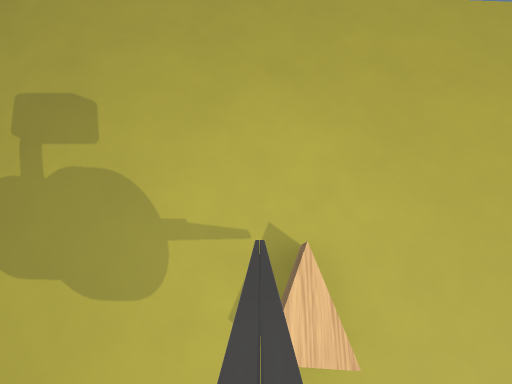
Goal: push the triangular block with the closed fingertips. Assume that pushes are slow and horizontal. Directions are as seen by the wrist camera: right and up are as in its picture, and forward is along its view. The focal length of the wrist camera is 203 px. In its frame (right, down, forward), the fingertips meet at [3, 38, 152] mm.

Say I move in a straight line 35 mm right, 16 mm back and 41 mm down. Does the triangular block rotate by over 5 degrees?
Yes.

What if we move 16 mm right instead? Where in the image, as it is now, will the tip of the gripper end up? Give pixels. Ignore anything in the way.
[281, 242]

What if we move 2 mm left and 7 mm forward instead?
[257, 240]

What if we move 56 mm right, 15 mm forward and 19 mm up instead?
[328, 215]
